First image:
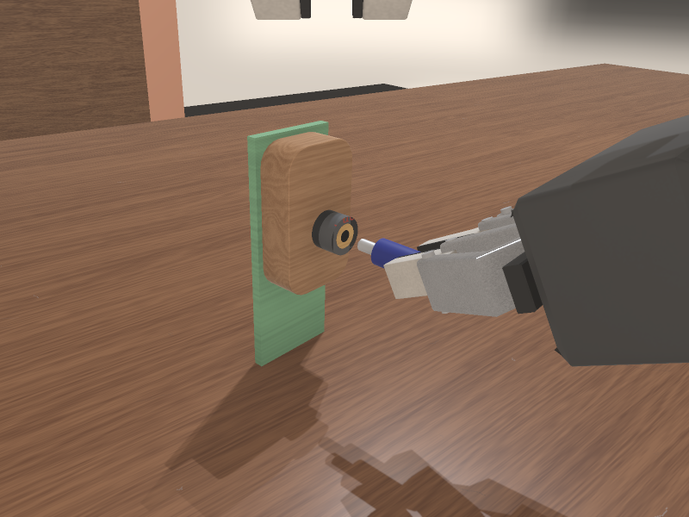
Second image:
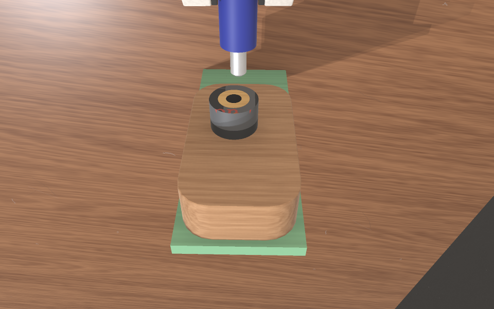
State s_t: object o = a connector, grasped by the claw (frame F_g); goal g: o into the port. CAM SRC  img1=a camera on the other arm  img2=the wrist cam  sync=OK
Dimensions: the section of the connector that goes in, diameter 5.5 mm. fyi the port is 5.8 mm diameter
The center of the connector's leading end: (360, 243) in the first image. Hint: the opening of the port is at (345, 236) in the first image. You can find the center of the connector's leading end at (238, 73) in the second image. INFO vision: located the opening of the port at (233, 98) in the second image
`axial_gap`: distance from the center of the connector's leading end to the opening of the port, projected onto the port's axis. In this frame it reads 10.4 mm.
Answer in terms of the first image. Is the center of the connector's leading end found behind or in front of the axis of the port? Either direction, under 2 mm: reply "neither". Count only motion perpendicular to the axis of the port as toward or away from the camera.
neither
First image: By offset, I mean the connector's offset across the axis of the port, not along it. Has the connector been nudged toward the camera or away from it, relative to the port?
Toward it
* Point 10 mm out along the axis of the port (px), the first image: (362, 242)
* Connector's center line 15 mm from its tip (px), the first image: (387, 254)
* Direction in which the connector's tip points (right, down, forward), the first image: [-0.75, -0.31, 0.58]
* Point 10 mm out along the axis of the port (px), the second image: (233, 74)
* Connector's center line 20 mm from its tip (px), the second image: (238, 17)
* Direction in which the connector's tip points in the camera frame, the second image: [-0.01, 0.74, 0.67]
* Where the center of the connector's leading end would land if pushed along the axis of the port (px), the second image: (238, 98)
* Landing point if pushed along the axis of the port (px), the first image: (342, 237)
